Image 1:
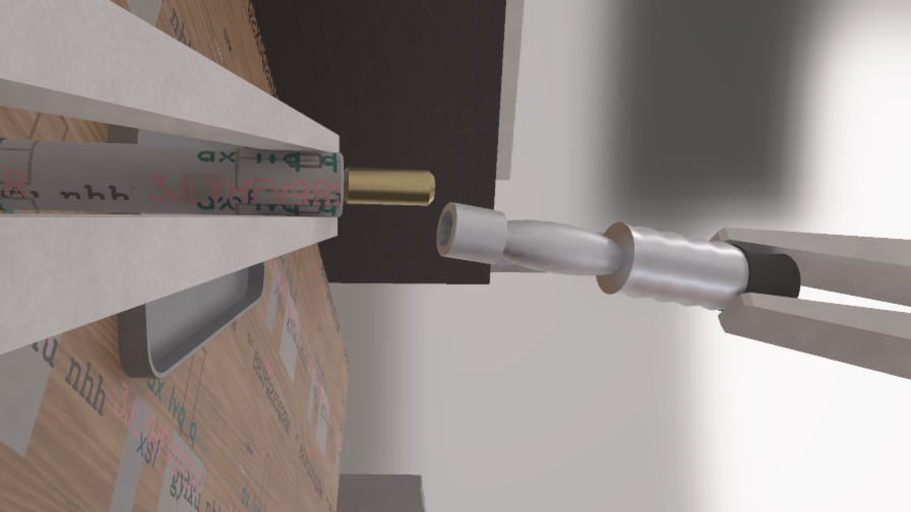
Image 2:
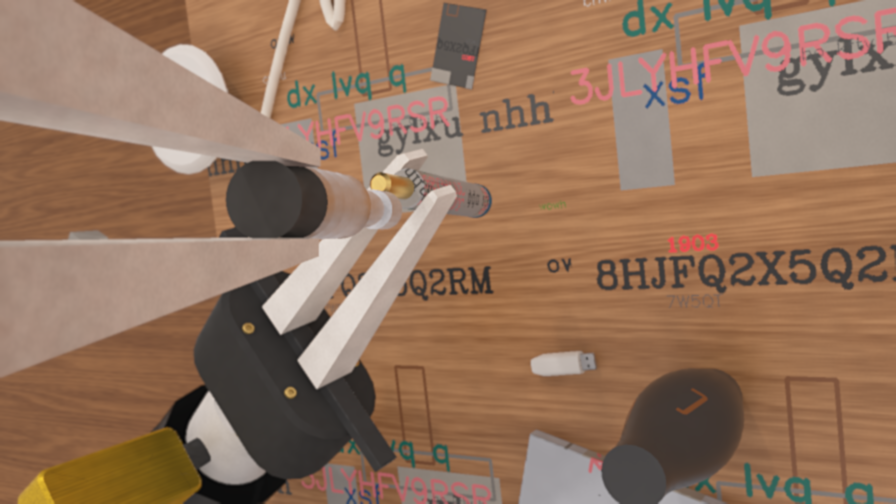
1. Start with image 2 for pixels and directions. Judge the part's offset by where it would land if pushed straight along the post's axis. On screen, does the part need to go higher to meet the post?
Yes
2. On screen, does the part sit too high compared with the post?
No
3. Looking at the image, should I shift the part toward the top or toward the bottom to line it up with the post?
Shift it toward the top of the image.
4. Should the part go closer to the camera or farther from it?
Farther
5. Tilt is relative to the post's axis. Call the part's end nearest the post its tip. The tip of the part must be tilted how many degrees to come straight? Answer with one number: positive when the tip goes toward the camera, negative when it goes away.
+11.2°
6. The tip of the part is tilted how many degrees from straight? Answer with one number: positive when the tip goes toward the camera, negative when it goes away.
-11.2°
